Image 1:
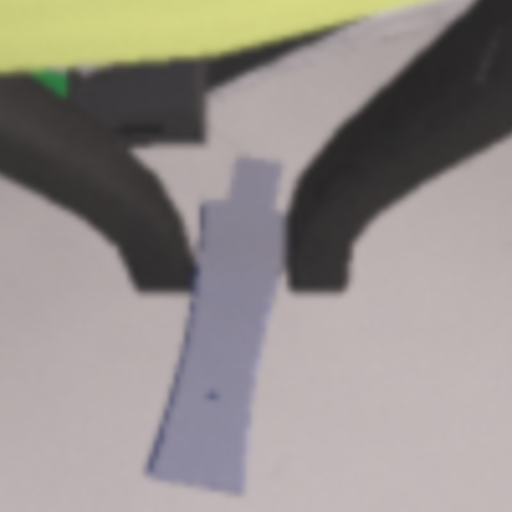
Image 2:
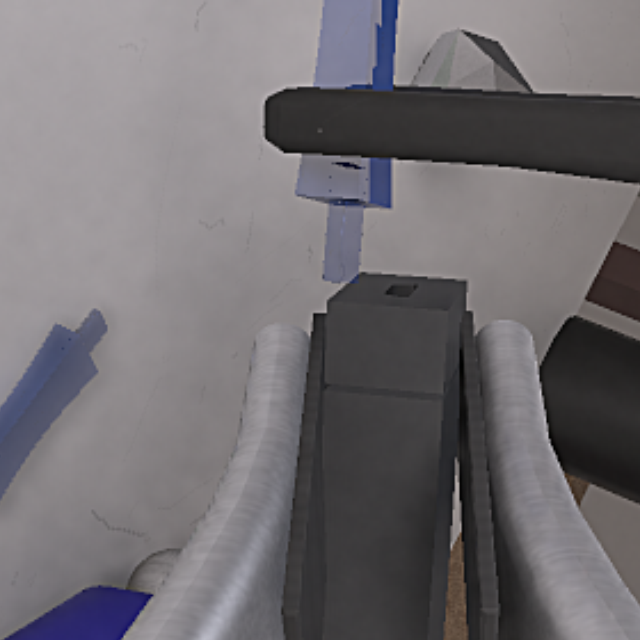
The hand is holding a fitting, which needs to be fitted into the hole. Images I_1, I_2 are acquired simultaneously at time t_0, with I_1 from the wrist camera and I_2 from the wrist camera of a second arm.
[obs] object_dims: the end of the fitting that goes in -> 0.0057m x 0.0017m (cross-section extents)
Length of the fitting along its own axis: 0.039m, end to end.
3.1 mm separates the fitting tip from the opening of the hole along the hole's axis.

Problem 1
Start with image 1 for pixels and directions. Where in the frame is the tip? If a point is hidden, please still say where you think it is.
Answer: [260, 161]
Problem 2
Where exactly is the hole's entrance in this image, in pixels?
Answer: [138, 130]
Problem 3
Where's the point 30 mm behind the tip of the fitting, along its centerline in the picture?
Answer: [209, 410]
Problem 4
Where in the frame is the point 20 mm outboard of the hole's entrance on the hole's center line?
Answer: [134, 297]
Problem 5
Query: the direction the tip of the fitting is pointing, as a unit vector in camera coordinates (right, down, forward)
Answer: [0.18, -0.97, 0.18]
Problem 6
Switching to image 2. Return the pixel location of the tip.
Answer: [339, 282]
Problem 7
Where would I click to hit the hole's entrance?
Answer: [401, 290]
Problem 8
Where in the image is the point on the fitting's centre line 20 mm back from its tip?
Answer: [359, 36]
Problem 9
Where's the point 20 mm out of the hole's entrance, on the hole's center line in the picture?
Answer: [410, 70]
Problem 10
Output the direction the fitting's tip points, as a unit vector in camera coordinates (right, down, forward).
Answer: [-0.08, 0.99, 0.06]
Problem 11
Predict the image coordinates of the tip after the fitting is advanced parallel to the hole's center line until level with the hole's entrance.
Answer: [338, 319]
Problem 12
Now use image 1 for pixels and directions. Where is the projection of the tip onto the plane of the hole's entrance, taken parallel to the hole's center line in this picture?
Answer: [260, 136]
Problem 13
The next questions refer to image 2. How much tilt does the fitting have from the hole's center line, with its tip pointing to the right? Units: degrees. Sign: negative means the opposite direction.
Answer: -2
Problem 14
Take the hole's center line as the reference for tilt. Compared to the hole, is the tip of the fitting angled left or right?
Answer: Left.
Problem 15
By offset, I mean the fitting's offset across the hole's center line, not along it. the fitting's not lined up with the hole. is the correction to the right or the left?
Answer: to the right
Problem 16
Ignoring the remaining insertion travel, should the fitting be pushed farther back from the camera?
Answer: Yes.
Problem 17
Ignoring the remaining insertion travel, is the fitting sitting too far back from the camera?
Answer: No.
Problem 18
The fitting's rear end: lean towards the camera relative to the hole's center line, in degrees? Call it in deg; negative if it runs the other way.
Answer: -10
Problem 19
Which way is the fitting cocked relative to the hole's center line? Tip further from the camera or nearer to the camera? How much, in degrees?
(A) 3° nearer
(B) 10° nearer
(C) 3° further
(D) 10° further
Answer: B
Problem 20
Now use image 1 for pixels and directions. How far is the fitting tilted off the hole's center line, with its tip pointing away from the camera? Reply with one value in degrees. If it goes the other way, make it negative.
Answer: -1
